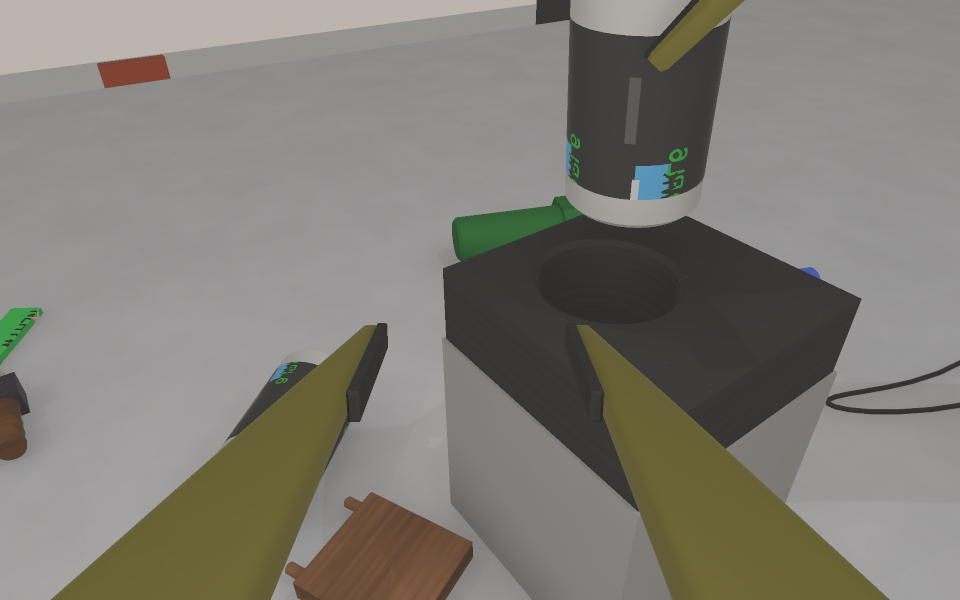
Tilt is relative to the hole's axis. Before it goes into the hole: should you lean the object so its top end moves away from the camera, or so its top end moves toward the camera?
away

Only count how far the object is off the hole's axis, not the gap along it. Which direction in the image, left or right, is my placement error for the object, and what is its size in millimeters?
Right, 4 mm

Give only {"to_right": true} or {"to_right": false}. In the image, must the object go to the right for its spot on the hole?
{"to_right": false}

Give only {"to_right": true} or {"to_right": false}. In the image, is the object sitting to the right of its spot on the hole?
{"to_right": true}

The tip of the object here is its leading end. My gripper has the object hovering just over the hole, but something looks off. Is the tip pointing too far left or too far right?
Too far right.

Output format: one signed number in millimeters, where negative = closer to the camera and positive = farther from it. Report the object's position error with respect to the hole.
17
